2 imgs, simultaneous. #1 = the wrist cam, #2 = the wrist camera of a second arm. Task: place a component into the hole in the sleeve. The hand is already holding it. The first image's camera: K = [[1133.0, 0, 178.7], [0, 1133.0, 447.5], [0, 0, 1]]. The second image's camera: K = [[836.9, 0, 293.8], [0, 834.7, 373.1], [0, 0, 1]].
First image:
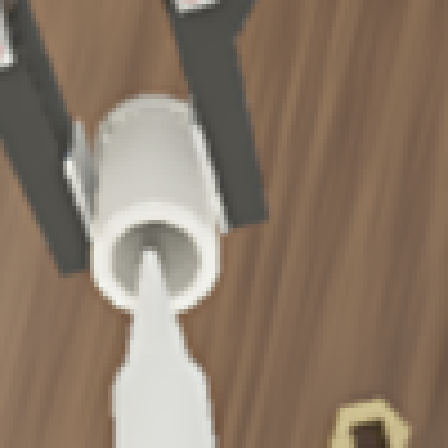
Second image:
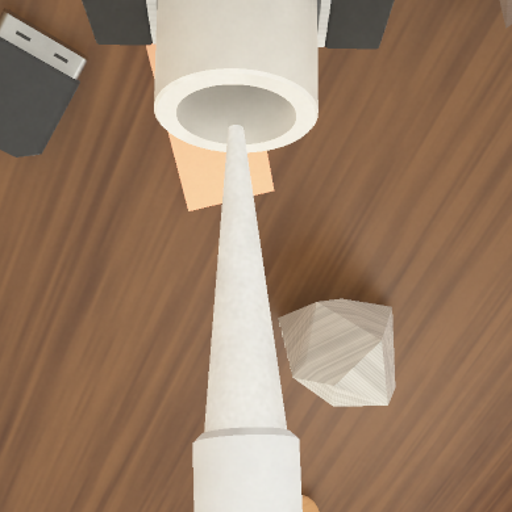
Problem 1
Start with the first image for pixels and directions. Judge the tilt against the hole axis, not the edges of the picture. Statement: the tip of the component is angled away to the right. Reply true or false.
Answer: false
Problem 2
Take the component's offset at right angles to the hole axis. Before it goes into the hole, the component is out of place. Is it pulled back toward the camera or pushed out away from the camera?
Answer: Pulled back
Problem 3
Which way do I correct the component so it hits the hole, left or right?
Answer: right
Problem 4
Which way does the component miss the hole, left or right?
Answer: left
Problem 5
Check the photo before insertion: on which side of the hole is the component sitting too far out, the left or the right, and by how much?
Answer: The left, 1 mm
